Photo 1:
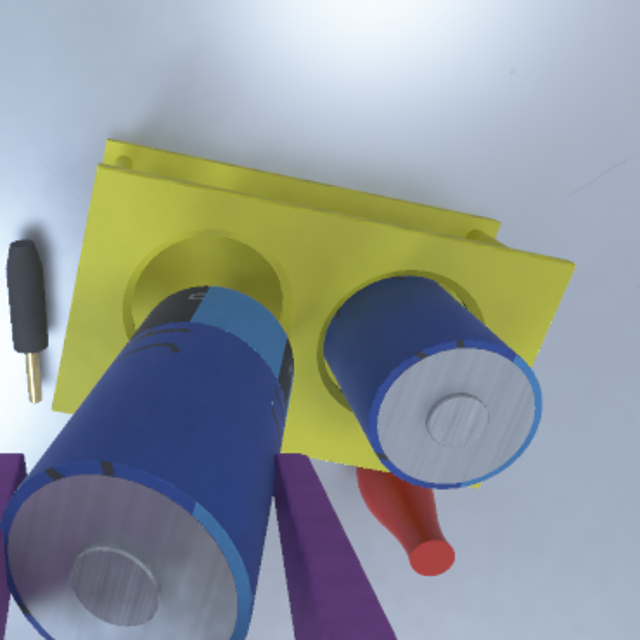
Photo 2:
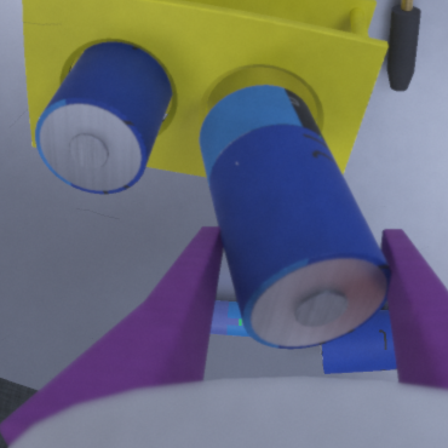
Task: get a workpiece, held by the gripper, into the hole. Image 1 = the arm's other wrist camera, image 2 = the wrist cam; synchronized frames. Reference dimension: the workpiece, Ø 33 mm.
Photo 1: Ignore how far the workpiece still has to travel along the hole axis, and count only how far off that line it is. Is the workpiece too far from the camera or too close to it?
Too far from the camera, by 4.5 mm.

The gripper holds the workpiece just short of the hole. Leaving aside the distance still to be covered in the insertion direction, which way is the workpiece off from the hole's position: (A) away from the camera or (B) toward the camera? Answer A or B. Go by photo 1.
A

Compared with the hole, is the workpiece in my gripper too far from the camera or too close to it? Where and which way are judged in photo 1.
It's too far from the camera.

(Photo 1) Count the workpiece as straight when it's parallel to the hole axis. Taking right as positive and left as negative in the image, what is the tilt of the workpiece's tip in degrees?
16°

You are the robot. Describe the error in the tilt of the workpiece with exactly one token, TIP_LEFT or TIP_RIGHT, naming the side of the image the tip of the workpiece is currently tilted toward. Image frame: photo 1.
TIP_RIGHT

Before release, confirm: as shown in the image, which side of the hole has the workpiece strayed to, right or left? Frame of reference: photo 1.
Left

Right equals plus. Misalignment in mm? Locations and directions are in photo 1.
-0.9 mm

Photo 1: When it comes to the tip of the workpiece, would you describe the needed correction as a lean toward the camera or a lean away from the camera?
Toward

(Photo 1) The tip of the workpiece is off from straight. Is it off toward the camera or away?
away
